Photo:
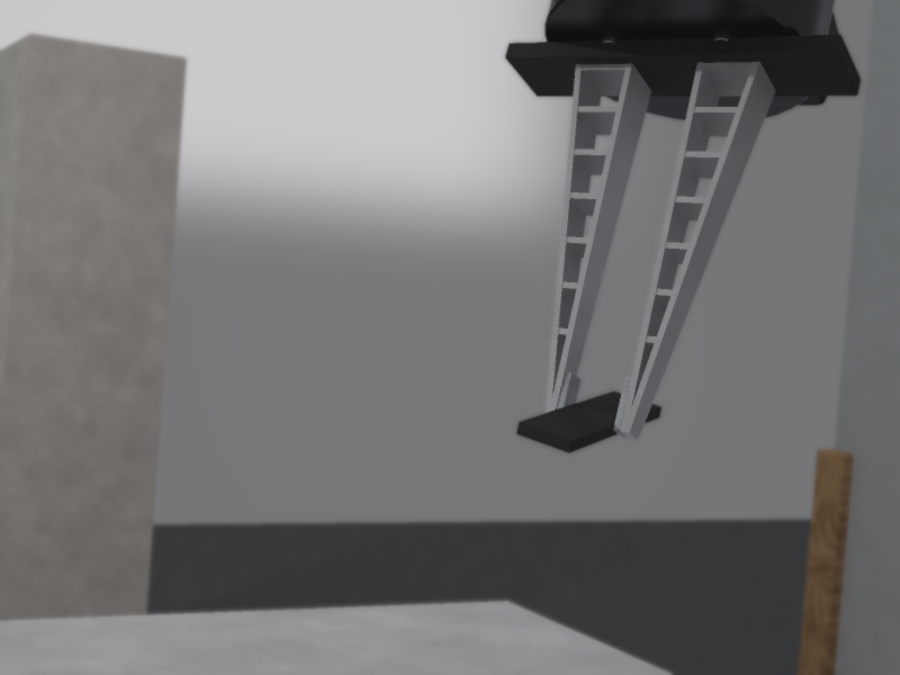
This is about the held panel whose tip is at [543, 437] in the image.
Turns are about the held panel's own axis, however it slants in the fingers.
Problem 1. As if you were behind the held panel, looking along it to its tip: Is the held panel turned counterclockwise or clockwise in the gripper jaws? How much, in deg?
counterclockwise, 12°
